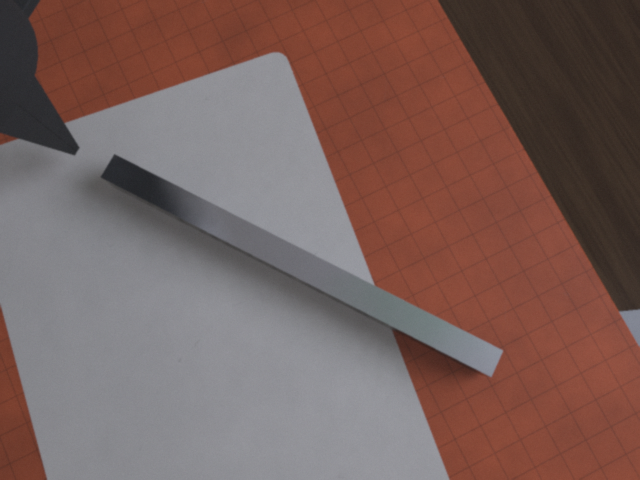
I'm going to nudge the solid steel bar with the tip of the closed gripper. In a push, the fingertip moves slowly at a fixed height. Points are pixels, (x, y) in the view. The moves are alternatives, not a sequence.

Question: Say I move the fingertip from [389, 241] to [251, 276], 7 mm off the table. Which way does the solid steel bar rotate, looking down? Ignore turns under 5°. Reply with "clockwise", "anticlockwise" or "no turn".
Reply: no turn

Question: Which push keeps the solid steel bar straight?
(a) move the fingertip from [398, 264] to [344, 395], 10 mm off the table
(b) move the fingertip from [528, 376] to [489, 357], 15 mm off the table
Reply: (b)

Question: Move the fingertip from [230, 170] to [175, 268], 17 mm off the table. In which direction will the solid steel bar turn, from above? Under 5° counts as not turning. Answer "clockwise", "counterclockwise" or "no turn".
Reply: counterclockwise
